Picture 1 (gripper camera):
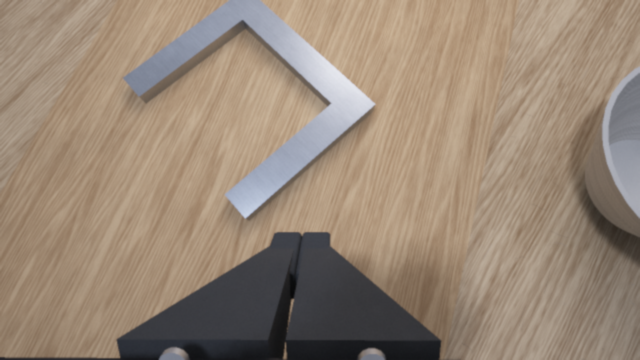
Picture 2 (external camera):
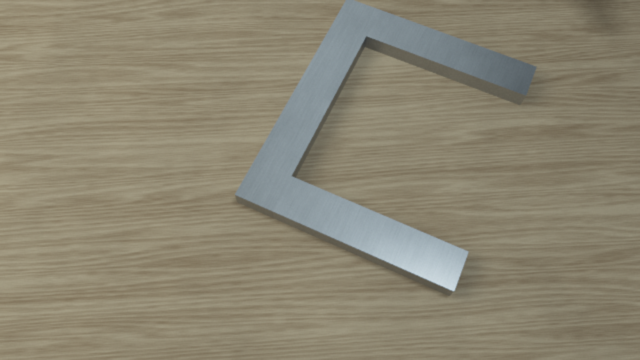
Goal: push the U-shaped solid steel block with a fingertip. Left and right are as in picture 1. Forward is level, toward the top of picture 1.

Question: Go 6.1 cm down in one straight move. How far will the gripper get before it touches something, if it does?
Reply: All the way
